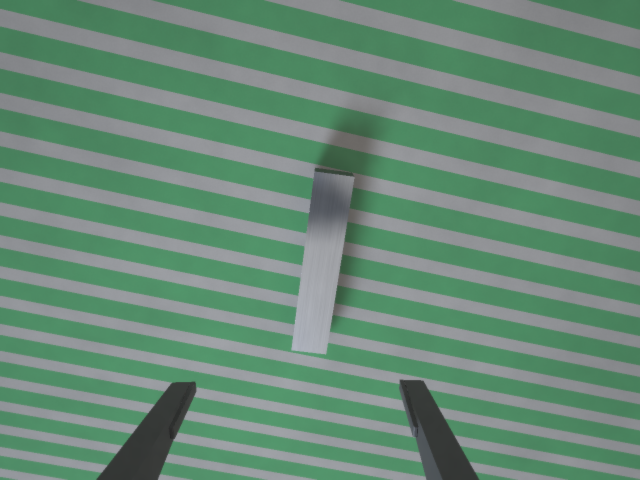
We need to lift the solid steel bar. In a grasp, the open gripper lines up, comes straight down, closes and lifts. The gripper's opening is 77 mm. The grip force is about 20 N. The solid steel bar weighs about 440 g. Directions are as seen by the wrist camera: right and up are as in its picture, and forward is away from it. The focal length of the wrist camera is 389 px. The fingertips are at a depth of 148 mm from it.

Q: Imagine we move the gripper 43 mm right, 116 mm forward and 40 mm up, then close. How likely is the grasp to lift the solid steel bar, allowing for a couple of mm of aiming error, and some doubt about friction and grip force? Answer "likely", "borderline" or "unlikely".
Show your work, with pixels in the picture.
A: Open fingertips: (314, 262) and (428, 261)
Their height above the table: 6 mm
Way in: a finger hits the solid steel bar at (313, 271).
Answer: unlikely
